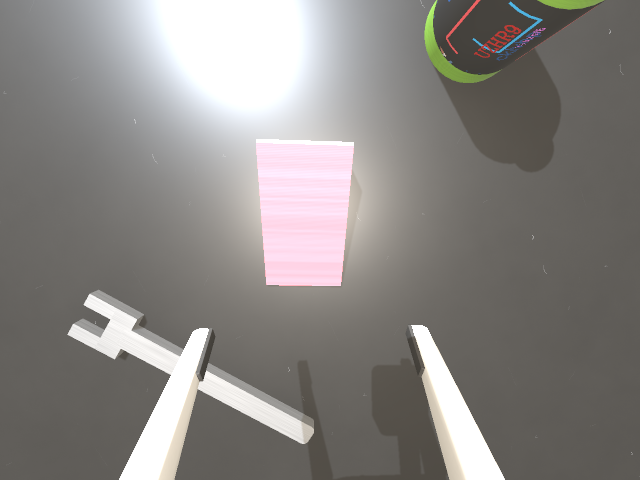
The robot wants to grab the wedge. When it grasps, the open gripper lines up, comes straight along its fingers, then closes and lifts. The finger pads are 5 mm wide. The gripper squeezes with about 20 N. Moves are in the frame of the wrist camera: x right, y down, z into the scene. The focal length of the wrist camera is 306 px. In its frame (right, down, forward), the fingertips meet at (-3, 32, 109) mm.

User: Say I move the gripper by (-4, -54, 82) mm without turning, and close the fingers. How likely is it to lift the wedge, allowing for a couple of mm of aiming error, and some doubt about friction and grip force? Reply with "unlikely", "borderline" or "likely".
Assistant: unlikely

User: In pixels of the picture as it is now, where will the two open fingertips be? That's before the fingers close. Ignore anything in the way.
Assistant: (252, 205) and (362, 204)
